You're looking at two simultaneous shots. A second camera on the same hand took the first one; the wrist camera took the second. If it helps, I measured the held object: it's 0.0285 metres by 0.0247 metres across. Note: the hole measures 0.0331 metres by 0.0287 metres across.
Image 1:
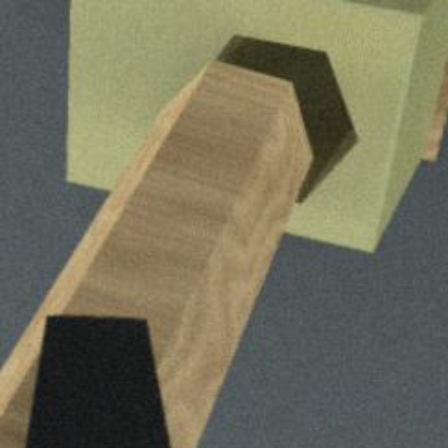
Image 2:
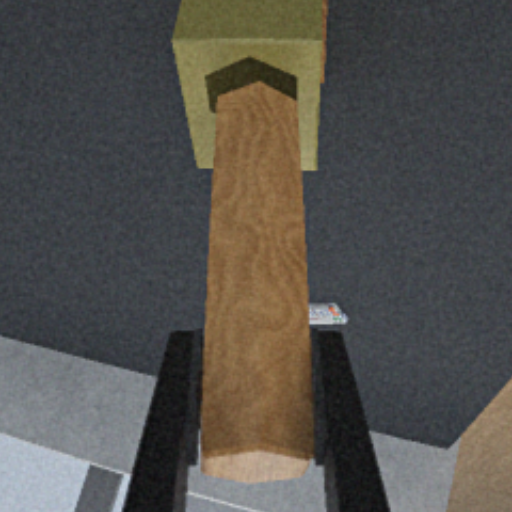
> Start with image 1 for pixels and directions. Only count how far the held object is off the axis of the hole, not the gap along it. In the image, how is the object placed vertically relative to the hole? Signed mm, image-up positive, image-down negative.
-1 mm
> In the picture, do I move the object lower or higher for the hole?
Move it higher in the picture.
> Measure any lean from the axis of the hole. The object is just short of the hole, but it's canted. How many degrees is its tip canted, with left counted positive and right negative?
+5°
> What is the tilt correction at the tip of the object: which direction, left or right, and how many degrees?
Right, 5°
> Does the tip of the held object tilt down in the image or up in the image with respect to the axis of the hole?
Up
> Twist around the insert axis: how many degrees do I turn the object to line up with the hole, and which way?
7°, counterclockwise
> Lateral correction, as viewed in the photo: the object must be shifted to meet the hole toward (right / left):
Right
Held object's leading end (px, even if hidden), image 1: (237, 131)
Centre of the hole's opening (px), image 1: (268, 121)
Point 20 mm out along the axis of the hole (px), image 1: (233, 166)
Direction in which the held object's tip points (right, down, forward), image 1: [0.32, -0.66, 0.68]
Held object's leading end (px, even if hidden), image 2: (255, 112)
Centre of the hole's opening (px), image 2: (252, 94)
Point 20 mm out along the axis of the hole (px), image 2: (247, 140)
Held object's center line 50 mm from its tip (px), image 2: (255, 235)
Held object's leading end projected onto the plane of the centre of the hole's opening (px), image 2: (256, 103)
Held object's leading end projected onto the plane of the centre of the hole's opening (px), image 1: (244, 122)
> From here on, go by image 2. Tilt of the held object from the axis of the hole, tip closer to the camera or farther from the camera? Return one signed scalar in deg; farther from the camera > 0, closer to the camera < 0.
5
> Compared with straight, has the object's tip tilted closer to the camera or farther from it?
Farther from the camera.
